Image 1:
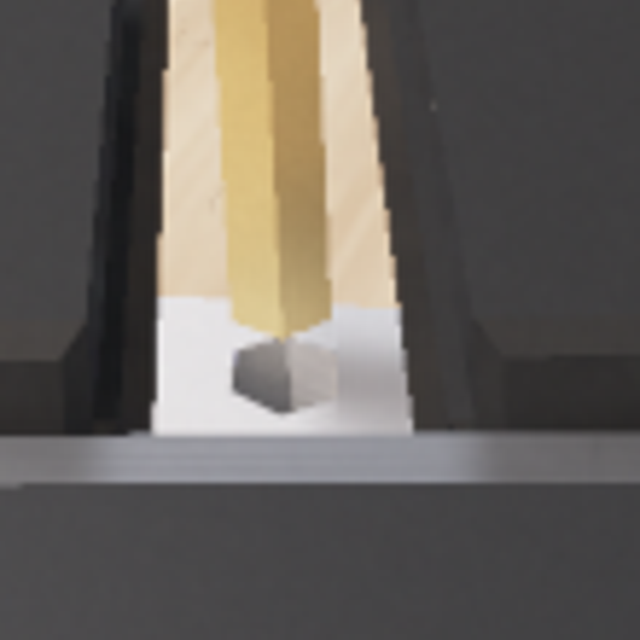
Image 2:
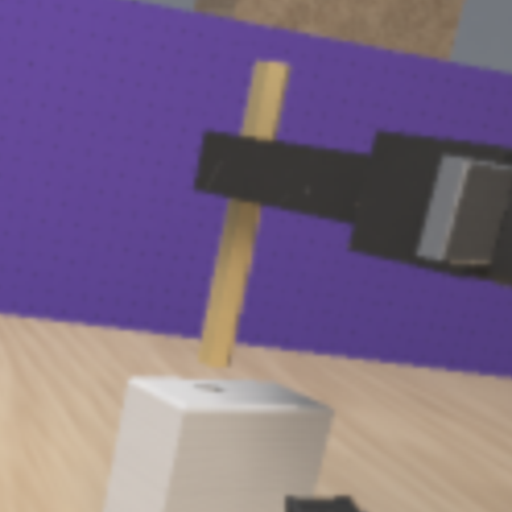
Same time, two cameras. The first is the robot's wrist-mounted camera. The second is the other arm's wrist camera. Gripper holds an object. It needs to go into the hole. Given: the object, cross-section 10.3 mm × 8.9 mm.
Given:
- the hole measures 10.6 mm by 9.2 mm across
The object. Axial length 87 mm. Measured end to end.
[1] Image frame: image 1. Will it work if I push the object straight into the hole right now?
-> No. Twist the object 6 degrees clockwise, as seen from its top. Then slide it straight in.
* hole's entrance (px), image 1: (283, 372)
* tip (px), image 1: (280, 301)
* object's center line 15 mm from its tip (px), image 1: (272, 154)
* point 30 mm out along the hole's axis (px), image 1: (270, 81)
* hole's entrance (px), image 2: (208, 387)
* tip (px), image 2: (213, 364)
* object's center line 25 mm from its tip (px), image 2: (229, 282)
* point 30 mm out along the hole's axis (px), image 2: (229, 291)
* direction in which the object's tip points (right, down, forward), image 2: [-0.15, 0.95, 0.28]
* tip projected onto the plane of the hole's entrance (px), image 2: (208, 387)
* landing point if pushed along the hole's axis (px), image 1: (283, 372)

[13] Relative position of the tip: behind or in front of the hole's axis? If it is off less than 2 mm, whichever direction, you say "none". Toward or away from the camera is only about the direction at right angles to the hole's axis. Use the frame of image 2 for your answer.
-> none
